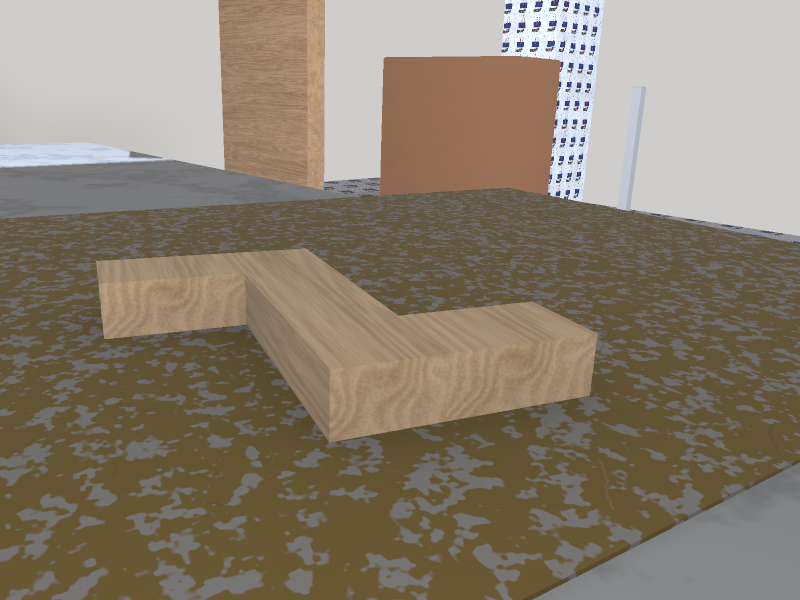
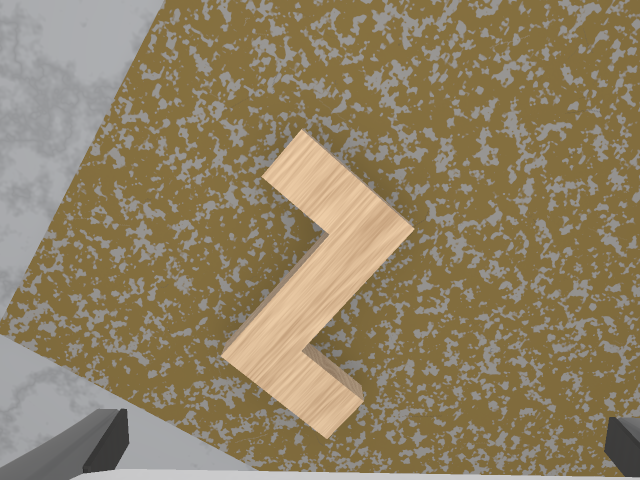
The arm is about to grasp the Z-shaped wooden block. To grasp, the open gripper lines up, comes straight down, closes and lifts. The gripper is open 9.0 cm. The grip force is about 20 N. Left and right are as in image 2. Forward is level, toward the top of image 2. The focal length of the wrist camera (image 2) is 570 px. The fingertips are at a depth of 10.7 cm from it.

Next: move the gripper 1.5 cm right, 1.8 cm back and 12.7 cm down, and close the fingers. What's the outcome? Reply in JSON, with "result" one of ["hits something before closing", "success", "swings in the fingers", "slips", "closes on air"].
{"result": "hits something before closing"}

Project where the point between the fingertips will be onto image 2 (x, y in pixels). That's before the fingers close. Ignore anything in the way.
[378, 297]
